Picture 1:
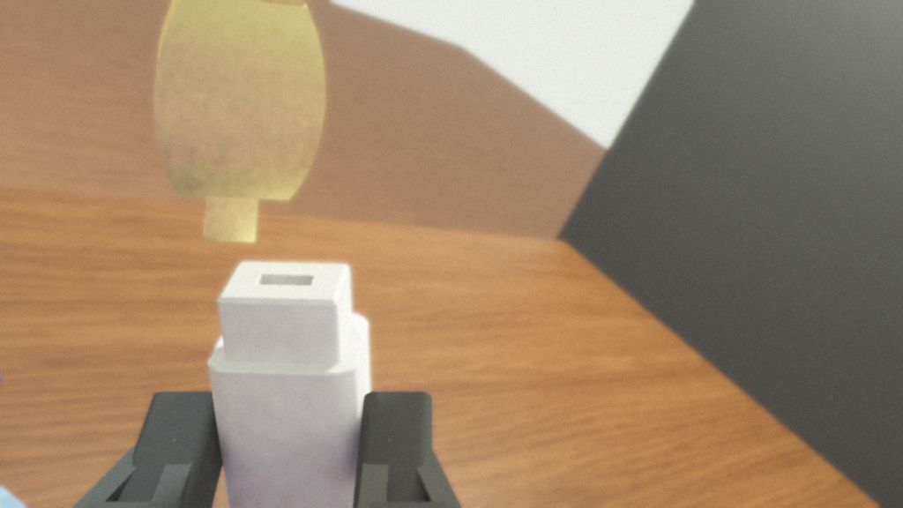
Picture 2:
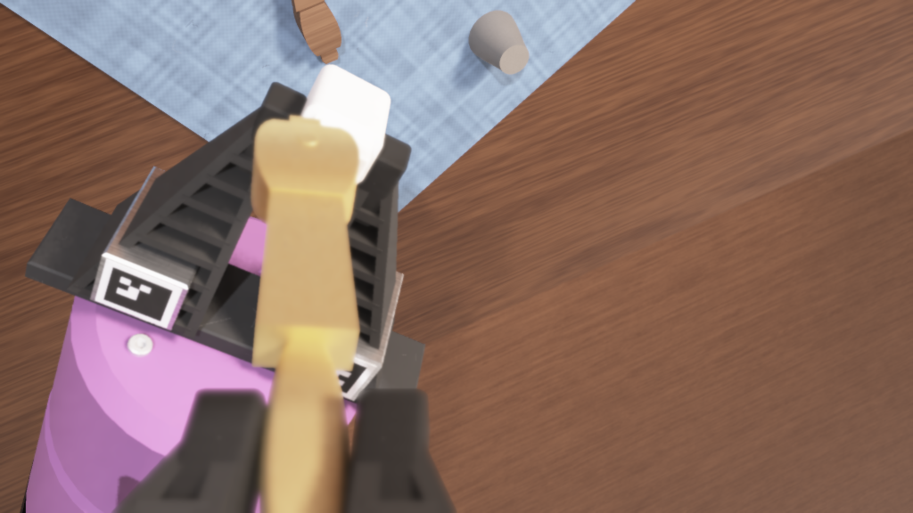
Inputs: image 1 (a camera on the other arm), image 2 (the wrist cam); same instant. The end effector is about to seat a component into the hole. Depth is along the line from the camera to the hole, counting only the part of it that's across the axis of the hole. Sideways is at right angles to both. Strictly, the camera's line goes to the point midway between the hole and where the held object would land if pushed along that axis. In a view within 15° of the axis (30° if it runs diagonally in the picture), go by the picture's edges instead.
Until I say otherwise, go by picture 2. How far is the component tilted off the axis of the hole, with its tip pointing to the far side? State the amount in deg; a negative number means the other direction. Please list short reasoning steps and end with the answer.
If it were straight, the component would be seen about 27° from end-on
It's seen about 29° from end-on
Its back end leans 29 - 27 = 2° to the far side, so its tip points to the near side
Answer: -2
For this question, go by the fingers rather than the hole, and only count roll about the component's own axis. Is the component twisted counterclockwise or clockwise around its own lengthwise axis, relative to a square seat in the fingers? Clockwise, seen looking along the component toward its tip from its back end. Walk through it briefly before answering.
Across its tip, its midline runs from (289, 120) to (320, 123)
Square in the fingers, that would run from (289, 123) to (320, 120)
So it's rolled about 13° clockwise
Answer: clockwise
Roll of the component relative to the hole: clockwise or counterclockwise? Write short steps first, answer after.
Across its tip, its midline runs from (289, 120) to (320, 123)
Matched to the hole, that would run from (290, 115) to (319, 127)
So it's rolled about 18° counterclockwise
Answer: counterclockwise
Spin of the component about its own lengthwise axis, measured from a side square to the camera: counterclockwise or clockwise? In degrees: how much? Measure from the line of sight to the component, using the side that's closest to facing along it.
clockwise, 6°
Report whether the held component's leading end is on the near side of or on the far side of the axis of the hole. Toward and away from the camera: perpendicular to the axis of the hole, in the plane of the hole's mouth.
near side
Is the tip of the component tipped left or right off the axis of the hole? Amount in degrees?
left, 10°
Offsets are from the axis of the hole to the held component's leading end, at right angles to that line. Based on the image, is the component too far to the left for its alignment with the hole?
Yes
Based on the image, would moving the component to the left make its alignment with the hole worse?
Yes
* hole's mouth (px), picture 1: (285, 279)
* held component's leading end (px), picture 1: (229, 237)
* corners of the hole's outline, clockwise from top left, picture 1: (261, 274), (314, 275), (310, 285), (255, 284)
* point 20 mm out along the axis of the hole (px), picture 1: (265, 59)
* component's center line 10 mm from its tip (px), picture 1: (235, 139)
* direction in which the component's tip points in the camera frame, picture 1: [-0.18, 0.89, 0.43]
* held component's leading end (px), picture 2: (305, 121)
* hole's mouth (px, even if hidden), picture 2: (330, 164)
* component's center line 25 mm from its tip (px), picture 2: (305, 217)
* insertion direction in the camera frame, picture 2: [0.01, -0.56, 0.83]
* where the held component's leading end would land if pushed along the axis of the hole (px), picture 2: (306, 117)
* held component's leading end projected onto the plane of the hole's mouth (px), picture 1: (231, 251)
